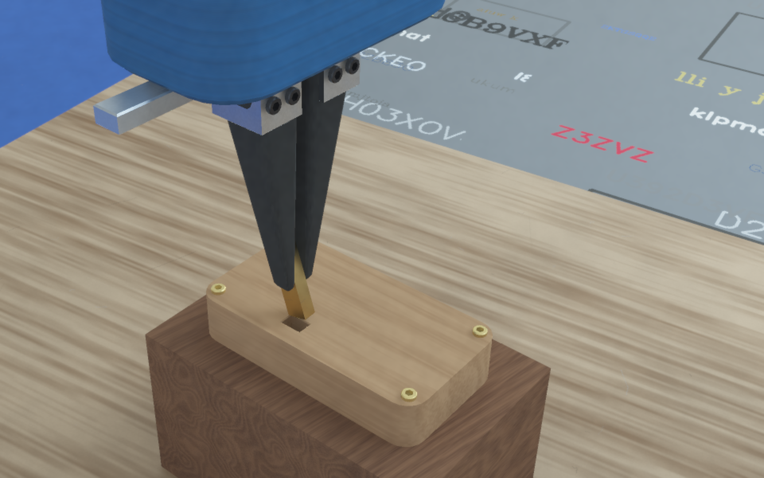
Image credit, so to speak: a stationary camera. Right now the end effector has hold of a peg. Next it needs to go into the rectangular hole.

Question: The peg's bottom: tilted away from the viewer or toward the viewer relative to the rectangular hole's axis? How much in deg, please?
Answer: 8° toward

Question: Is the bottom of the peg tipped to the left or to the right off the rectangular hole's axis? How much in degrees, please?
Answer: 13° right

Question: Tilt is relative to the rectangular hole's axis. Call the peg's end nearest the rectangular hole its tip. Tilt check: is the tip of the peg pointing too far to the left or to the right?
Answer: right

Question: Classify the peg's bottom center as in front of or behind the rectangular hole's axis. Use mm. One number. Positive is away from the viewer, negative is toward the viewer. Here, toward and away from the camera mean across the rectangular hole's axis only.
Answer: 2.9

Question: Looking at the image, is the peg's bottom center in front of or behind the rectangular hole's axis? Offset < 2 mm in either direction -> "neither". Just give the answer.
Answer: behind

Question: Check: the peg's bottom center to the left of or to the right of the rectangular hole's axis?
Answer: right

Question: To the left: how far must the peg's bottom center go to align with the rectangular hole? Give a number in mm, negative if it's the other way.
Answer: 2.3
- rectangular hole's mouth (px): (295, 322)
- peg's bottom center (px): (302, 314)
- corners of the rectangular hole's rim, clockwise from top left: (281, 321), (291, 314), (309, 324), (299, 331)
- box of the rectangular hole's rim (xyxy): [281, 314, 309, 331]
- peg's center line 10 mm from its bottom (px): (295, 290)
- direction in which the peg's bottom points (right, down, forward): [0.20, 0.87, 0.45]
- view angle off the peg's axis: 60°
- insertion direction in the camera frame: [-0.03, 0.82, 0.57]
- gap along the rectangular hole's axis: 1.2 mm
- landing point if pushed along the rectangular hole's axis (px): (302, 317)
